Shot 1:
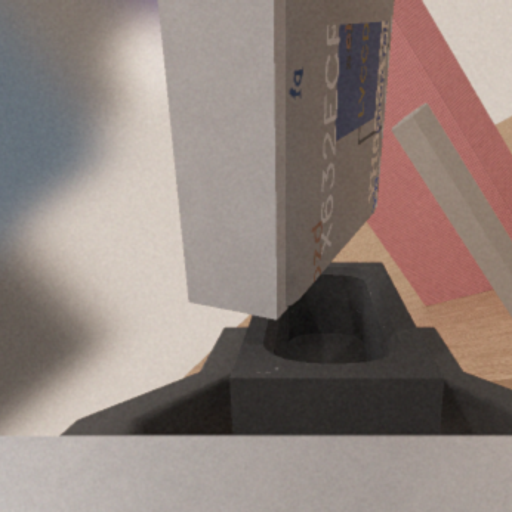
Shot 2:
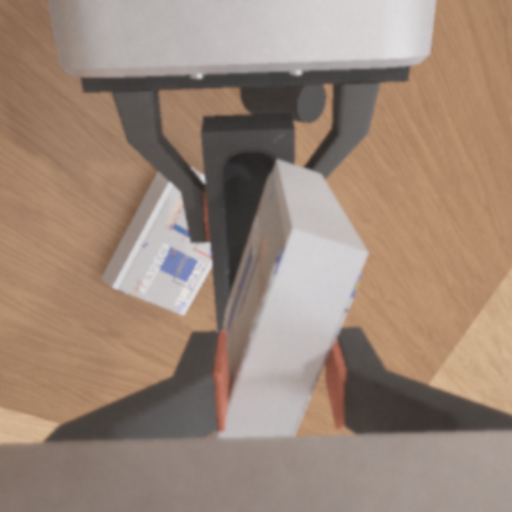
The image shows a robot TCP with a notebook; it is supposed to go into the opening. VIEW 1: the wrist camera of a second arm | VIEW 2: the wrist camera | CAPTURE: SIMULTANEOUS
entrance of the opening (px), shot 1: [328, 302]
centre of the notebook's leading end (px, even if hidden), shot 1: [302, 243]
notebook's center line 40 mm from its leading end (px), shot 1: [305, 37]
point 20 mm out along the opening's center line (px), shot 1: [329, 213]
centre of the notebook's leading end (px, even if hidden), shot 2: [268, 255]
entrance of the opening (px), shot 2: [252, 242]
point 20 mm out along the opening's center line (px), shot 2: [254, 266]
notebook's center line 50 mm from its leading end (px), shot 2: [272, 304]
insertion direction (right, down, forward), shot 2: [-0.03, -0.61, 0.79]
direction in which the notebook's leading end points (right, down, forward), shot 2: [0.00, -0.45, 0.89]
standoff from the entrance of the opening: 13.7 mm
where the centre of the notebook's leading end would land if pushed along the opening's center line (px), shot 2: [267, 239]
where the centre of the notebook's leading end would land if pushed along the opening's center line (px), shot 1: [303, 303]
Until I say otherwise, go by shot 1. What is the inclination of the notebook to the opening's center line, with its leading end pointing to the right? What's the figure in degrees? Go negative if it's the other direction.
-1.5
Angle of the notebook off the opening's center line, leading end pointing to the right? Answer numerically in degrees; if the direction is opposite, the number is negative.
-1.5
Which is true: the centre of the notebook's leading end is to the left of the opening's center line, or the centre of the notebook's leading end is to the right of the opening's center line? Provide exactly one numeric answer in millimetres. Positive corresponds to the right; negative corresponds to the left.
-5.8
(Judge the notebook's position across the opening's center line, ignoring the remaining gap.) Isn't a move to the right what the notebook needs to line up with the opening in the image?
Yes
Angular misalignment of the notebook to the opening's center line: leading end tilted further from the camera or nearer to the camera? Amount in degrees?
further, 10.7°
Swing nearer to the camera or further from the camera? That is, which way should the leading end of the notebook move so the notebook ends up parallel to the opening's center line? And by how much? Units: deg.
nearer, 10.7°
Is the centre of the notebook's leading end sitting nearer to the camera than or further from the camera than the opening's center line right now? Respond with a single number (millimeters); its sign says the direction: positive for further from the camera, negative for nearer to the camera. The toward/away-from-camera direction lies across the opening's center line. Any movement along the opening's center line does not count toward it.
-1.2
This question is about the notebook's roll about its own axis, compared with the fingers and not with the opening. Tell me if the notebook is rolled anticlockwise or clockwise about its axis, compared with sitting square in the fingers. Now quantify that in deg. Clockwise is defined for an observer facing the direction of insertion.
clockwise, 19.4°
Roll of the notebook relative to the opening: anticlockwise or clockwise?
clockwise
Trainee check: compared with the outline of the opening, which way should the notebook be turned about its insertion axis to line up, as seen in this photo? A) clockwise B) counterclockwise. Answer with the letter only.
B
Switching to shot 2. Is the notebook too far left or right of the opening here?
right
